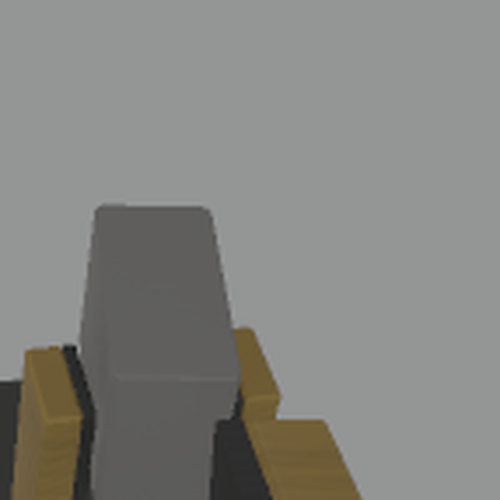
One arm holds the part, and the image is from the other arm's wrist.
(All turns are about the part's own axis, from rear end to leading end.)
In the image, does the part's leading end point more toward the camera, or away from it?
Toward
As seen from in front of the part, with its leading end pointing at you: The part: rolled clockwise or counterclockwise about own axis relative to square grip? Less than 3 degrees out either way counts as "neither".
Clockwise
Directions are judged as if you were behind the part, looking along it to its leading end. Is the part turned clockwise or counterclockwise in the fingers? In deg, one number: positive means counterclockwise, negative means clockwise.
+9
